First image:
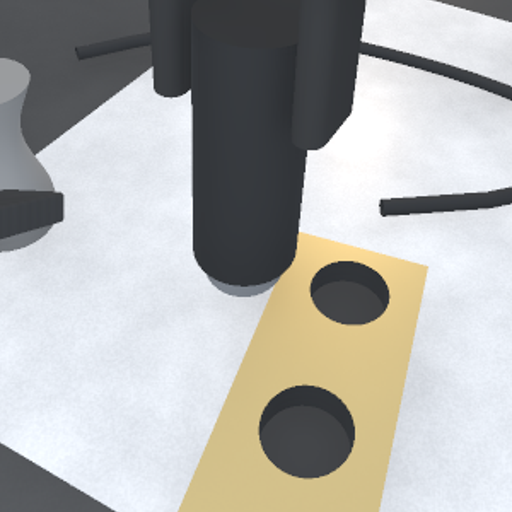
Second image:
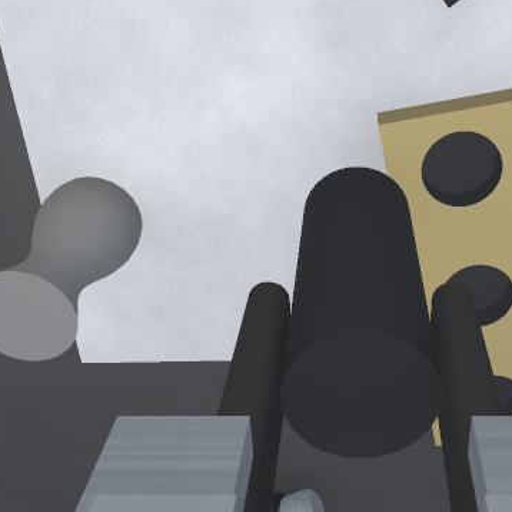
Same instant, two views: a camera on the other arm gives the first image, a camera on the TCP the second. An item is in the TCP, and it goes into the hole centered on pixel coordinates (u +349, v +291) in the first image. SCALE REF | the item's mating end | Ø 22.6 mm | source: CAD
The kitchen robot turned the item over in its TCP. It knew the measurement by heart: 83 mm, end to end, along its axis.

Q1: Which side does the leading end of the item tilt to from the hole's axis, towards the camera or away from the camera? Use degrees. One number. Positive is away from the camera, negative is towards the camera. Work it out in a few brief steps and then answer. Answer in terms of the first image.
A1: If it were straight, the item would be seen about 41° from end-on
It's seen about 41° from end-on
Its rear end leans 41 - 41 = 0°
Answer: 0

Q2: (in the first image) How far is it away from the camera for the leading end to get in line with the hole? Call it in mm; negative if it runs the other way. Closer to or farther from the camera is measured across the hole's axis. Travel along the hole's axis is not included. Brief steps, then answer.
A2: The first image: leading end at x=244, y=266, hole at x=349, y=291
The second image: leading end at x=356, y=202, hole at x=461, y=169
Let g be the gap along the axis, d the offset away from the first image's camera, and s the offset to the right in the first image
s ≈ -31.0 mm
In the first image it looks 1.3 mm out along the axis: 0.65 g + 0.76 d + 0.09 s = 1.3
In the second image it looks -1.8 mm out along the axis: 0.4 g - 0.91 d - 0.02 s = -1.8
Solving: g = 2.1 mm, d = 3.6 mm
Answer: -3.6

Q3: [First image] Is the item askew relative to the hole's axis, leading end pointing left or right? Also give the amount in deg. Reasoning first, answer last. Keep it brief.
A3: Leading end at x=244, y=266
50 mm back along its center line: x=251, y=131
If it were straight, that would be at x=249, y=130
The difference has a component of 1.7 px right
At about 4.01 px/mm, that's 1.7 / 4.01 = 0.4 mm
Its rear end leans asin(0.4 / 50) = 0° that way
Answer: 0 deg
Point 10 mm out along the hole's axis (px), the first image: x=353, y=267
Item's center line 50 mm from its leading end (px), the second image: x=358, y=297
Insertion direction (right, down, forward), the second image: [-0.01, -0.47, 0.88]
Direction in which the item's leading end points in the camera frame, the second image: [-0.02, -0.47, 0.88]
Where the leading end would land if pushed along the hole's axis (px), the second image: x=356, y=199
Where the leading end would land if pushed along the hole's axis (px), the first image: x=243, y=271

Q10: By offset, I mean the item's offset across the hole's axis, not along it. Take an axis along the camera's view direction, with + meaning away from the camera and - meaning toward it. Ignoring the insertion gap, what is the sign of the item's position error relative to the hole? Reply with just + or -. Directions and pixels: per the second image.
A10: +
